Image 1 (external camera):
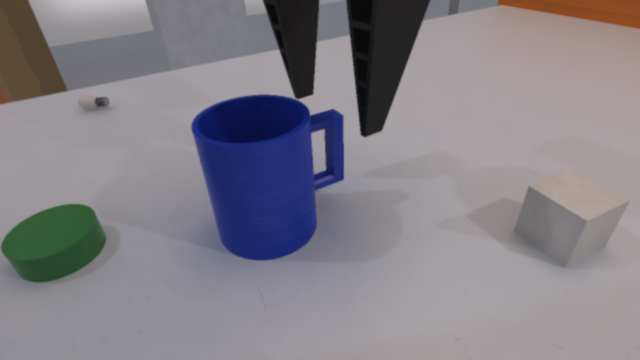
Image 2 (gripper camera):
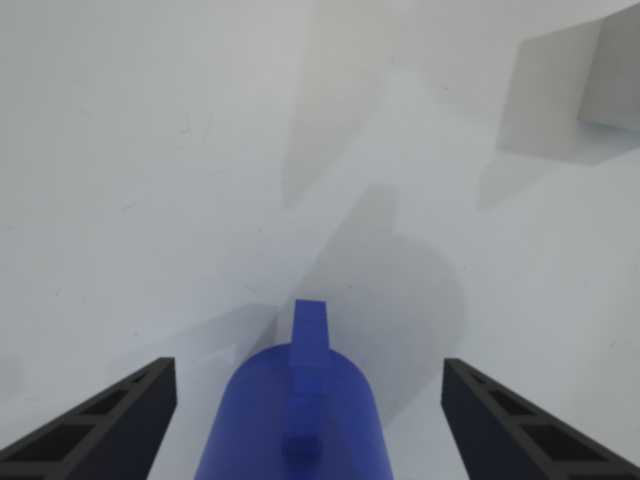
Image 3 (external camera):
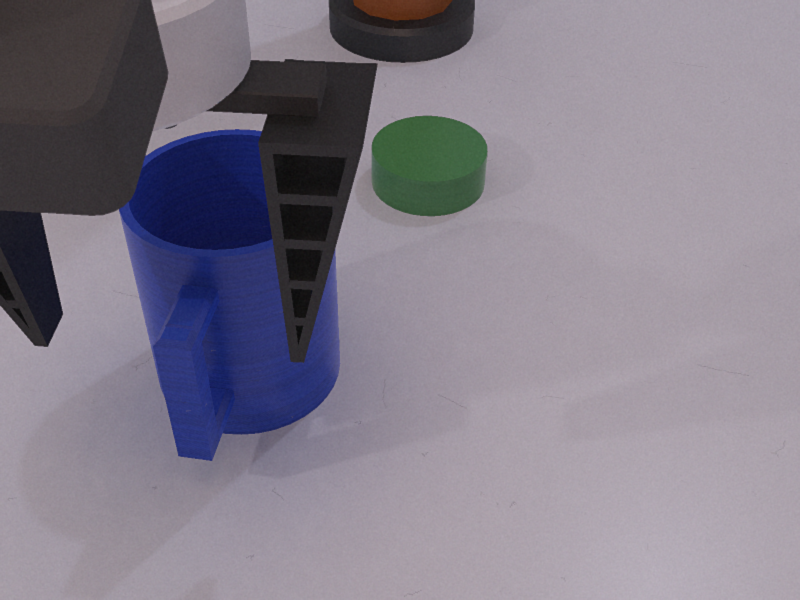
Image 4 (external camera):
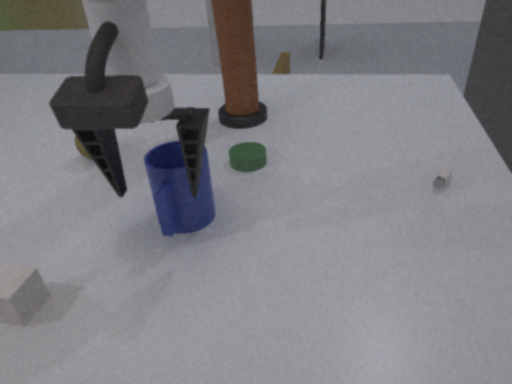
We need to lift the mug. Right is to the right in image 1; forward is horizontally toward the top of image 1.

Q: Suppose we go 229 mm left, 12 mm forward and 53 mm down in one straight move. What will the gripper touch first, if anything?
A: The mug
